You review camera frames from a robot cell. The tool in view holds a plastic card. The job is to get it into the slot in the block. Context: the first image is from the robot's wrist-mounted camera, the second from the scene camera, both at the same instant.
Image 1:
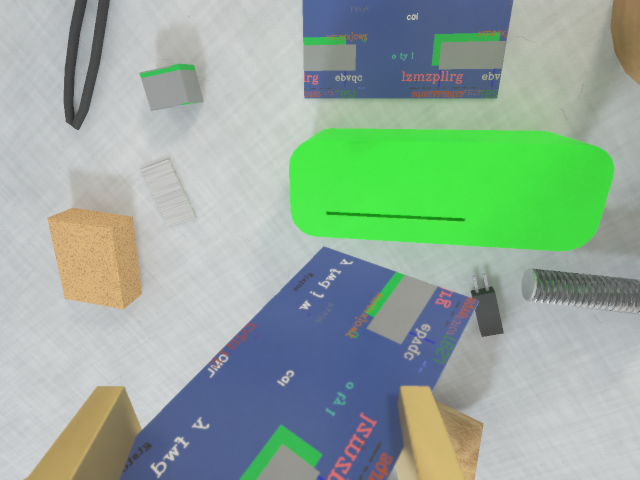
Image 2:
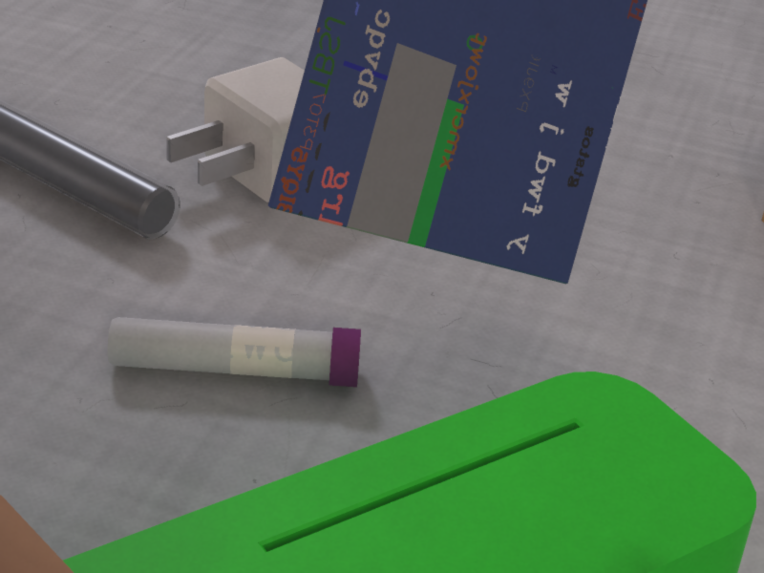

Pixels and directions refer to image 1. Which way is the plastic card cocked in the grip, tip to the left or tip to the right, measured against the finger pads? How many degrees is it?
right, 35 degrees
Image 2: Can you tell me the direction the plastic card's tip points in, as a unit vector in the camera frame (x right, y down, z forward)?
[-0.27, 0.96, 0.05]
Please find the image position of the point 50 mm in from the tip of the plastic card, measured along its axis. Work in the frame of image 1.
(294, 397)
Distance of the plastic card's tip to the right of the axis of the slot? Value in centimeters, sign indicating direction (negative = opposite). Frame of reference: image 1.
-0.1
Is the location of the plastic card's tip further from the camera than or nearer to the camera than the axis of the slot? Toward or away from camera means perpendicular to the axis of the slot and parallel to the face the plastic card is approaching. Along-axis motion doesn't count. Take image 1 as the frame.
further
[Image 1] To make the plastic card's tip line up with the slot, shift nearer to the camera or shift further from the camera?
nearer
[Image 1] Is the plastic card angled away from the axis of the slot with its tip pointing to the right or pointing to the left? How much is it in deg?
right, 28 degrees
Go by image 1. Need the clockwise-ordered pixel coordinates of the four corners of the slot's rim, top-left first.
(328, 212), (462, 218), (462, 221), (328, 215)
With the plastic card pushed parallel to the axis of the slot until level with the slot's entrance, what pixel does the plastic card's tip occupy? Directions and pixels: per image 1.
(392, 230)
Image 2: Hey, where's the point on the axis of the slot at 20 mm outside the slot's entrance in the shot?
(443, 369)
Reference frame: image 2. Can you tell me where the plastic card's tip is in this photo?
(430, 249)
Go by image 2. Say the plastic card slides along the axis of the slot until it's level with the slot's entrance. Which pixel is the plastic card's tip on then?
(409, 456)
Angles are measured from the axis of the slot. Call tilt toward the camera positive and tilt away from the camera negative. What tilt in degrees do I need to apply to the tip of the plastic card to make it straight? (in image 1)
-18°
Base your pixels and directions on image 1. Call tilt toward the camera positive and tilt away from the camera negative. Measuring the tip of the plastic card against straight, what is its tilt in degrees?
+18°
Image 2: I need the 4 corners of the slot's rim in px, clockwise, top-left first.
(268, 540), (570, 421), (575, 426), (273, 546)
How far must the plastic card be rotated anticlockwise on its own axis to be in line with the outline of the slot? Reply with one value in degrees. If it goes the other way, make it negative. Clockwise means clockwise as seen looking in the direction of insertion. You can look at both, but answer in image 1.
-1
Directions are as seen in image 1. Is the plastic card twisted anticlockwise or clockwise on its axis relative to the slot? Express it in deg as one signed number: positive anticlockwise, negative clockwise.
1
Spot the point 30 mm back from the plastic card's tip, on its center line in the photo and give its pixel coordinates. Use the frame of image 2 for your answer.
(491, 28)
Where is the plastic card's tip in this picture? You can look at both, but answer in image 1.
(392, 270)
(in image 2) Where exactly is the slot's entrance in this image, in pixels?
(430, 480)
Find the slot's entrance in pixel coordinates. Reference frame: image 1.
(393, 216)
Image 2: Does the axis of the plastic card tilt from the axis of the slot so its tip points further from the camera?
no
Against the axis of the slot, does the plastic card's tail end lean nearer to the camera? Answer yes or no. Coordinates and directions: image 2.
no
